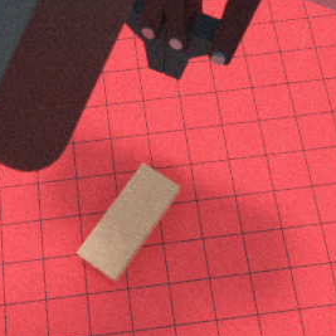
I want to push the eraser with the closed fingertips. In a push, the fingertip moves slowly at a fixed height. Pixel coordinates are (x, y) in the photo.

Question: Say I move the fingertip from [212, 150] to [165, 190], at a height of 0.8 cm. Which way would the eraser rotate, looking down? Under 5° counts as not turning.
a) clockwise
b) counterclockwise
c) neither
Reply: c
